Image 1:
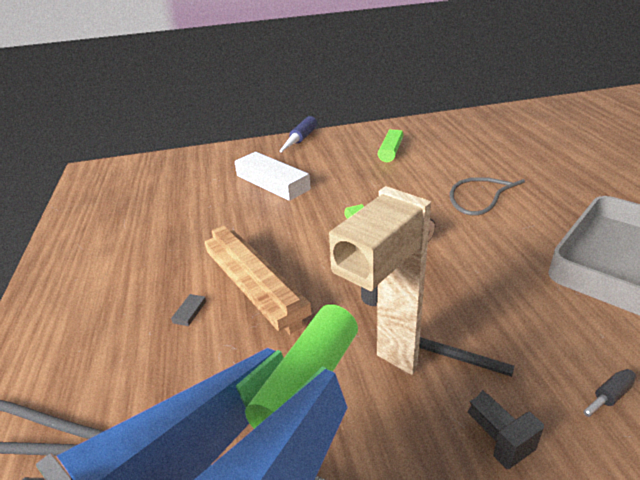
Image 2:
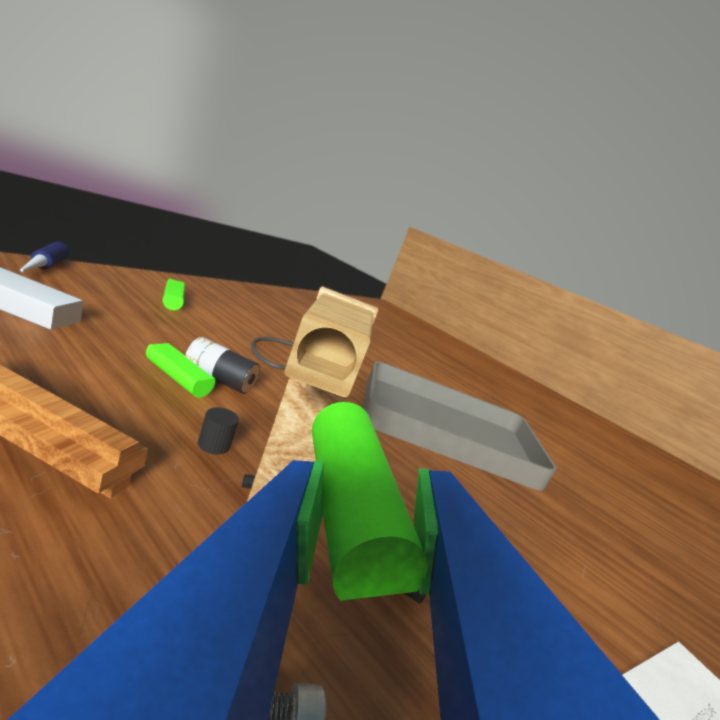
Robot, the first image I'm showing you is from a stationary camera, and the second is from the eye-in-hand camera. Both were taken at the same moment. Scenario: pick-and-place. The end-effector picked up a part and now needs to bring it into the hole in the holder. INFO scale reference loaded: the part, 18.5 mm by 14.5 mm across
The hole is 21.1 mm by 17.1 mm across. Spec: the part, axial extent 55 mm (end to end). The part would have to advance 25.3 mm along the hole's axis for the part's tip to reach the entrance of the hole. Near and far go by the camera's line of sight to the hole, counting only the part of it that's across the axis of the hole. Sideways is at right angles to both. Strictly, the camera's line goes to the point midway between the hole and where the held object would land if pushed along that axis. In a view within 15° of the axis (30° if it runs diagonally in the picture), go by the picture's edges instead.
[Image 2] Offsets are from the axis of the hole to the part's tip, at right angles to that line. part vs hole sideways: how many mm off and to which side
11.6 mm, right

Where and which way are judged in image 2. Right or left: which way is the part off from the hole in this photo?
It's off to the right.

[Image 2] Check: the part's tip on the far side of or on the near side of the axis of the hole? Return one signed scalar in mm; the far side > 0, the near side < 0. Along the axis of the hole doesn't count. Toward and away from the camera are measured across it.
+12.2

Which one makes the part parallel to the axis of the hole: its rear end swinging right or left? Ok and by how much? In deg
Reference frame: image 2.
left, 13.5°

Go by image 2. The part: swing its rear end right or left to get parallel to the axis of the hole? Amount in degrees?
left, 13.5°

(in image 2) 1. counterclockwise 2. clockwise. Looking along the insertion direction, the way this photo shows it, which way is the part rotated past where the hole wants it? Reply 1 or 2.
1

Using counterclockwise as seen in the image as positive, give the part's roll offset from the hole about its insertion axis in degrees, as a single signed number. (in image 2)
17.8
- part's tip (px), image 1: [338, 322]
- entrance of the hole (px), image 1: [350, 261]
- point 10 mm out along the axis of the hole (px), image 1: [337, 272]
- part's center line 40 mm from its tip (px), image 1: [290, 391]
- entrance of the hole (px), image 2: [326, 356]
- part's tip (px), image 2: [341, 429]
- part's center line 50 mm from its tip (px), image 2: [375, 553]
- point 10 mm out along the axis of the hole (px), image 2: [322, 366]
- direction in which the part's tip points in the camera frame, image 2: [-0.18, -0.36, 0.92]
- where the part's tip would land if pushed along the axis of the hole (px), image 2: [348, 396]
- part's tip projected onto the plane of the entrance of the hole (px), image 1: [373, 290]
